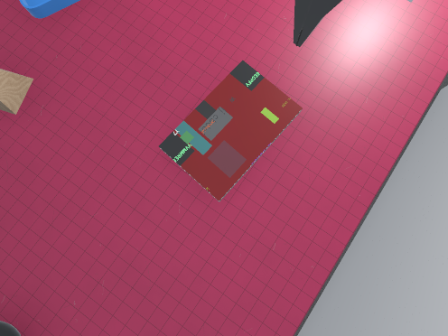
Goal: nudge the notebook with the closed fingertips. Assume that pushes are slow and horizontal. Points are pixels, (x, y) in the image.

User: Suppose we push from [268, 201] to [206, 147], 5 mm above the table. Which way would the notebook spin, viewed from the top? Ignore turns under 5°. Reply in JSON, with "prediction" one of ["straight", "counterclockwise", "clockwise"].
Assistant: {"prediction": "clockwise"}
